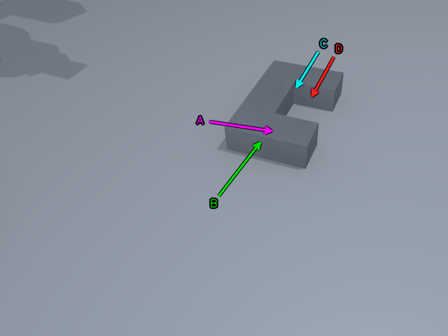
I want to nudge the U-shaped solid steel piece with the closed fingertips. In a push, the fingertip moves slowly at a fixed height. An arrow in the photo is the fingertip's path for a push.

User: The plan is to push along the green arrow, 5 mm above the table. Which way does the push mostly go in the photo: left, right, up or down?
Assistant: up

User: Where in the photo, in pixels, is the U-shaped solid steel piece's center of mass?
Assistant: (282, 107)

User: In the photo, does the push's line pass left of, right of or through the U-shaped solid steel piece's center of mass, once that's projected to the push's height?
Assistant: Through it

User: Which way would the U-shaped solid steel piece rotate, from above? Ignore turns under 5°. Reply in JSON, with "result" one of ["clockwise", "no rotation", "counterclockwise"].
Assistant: {"result": "no rotation"}
